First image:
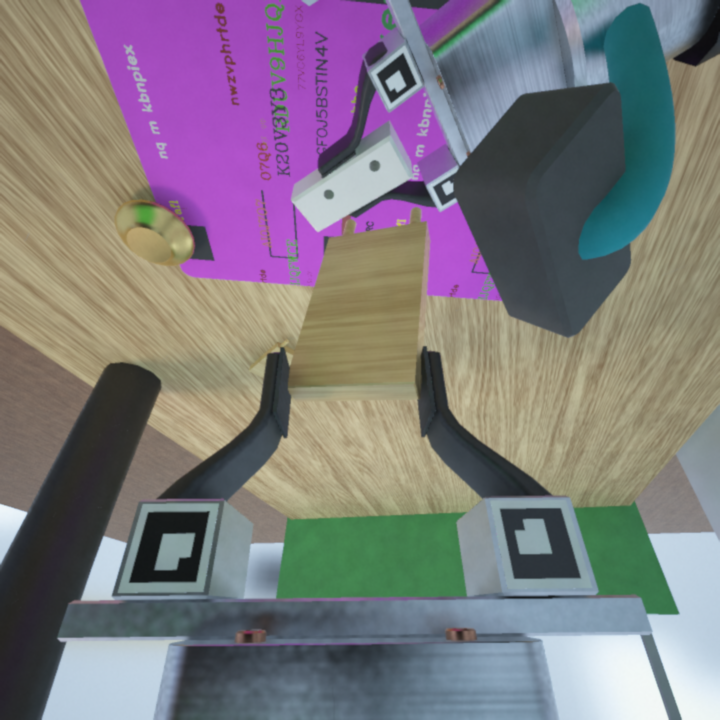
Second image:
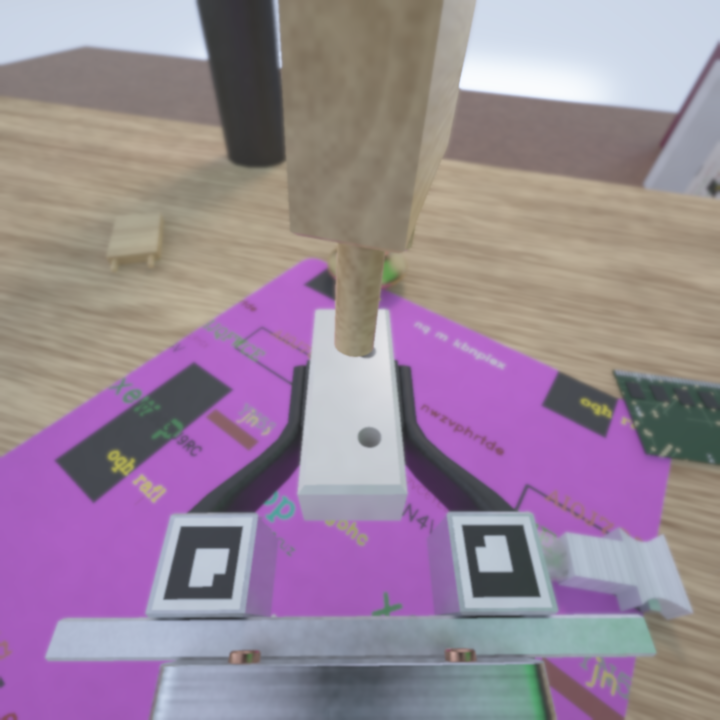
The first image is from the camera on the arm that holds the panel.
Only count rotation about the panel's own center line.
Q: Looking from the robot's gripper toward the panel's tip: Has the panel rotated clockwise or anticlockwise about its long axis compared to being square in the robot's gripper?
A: Anticlockwise
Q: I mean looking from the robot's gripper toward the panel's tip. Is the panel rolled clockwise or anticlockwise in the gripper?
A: Anticlockwise
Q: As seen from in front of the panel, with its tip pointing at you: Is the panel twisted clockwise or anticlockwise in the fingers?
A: Clockwise
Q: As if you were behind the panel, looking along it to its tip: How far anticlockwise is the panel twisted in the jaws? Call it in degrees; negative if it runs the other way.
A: 17
